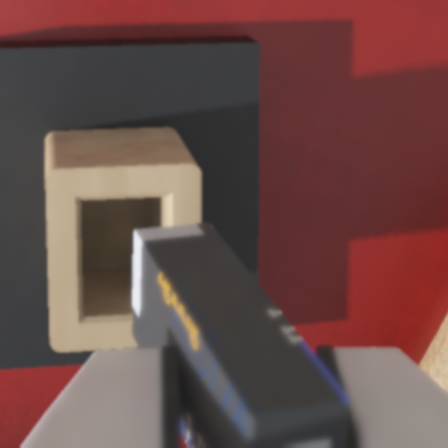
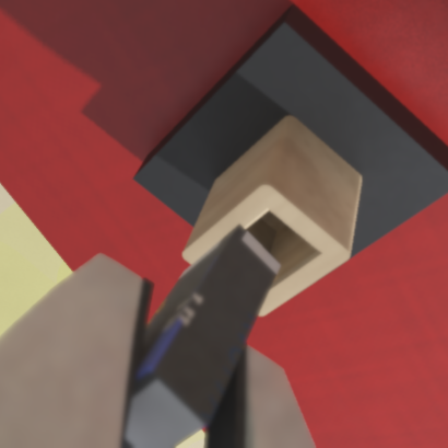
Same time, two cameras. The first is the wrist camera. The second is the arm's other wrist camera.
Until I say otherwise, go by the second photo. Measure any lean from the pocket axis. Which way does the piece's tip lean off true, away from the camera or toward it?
Away
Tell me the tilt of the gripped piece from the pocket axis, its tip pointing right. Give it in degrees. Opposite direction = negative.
+6
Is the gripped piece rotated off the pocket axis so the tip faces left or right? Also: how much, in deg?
6° right
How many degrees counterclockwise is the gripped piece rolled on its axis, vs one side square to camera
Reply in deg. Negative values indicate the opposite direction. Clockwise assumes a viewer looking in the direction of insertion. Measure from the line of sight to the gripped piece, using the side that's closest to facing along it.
-17
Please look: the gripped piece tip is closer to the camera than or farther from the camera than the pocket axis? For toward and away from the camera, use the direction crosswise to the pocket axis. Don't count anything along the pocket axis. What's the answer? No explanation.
Closer
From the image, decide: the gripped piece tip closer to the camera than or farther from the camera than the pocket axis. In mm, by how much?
2.4 mm closer
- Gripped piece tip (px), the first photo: [169, 277]
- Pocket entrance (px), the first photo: [125, 258]
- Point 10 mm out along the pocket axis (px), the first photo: [131, 283]
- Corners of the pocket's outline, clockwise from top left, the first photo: [80, 201], [167, 197], [168, 314], [83, 319]
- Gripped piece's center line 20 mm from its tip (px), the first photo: [219, 356]
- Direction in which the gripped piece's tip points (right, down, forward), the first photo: [-0.29, -0.27, 0.92]
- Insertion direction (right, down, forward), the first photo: [-0.12, -0.14, 0.98]
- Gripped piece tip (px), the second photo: [231, 267]
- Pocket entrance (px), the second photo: [262, 255]
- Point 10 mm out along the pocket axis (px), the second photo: [251, 291]
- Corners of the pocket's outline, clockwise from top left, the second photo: [211, 257], [268, 212], [317, 252], [258, 294]
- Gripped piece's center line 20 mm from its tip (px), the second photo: [196, 328]
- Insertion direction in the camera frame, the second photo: [0.24, -0.57, 0.79]
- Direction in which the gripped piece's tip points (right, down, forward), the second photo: [0.28, -0.37, 0.88]
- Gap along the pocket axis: 8.3 mm
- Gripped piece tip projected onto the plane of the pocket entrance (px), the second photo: [242, 238]
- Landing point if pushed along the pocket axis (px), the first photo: [162, 256]
